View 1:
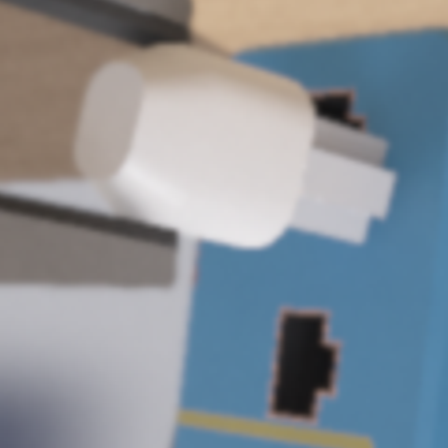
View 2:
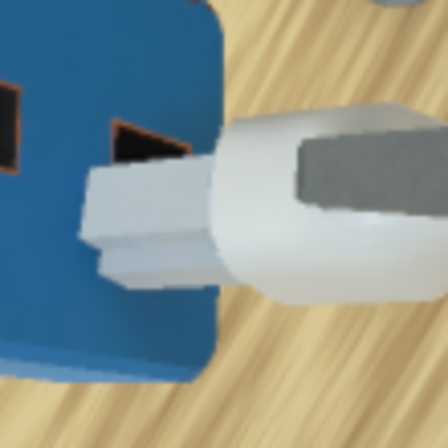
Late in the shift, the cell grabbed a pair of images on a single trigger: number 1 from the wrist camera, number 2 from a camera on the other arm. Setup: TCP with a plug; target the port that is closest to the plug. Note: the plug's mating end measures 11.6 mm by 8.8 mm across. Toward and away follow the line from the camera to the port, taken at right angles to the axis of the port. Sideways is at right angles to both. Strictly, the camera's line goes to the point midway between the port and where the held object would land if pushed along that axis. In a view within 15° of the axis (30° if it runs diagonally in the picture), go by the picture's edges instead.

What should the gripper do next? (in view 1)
Twist the plug 10 degrees counterclockwise, as seen from its rear end. Move the plug 0.0039 m up in the image and 0.0070 m farther from the camera. Then slide it straight in.
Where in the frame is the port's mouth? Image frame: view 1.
(323, 144)
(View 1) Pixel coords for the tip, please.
(354, 188)
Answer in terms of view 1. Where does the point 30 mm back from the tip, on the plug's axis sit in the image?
(151, 132)
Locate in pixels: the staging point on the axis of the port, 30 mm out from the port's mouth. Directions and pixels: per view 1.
(123, 85)
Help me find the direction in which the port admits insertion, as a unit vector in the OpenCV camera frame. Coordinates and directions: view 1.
[0.72, 0.03, 0.70]
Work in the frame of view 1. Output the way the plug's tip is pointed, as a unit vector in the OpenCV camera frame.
[0.72, 0.03, 0.70]
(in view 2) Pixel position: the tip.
(120, 224)
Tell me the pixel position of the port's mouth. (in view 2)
(152, 172)
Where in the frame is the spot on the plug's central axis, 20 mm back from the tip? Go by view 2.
(312, 209)
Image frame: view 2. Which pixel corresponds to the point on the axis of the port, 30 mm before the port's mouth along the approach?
(442, 144)
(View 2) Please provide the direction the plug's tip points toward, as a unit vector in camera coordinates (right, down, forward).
[-0.75, -0.04, 0.66]
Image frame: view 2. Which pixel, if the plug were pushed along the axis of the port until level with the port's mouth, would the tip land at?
(116, 225)
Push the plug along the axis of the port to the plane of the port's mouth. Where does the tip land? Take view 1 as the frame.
(357, 189)
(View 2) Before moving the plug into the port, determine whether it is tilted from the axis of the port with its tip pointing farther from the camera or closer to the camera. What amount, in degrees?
0 degrees
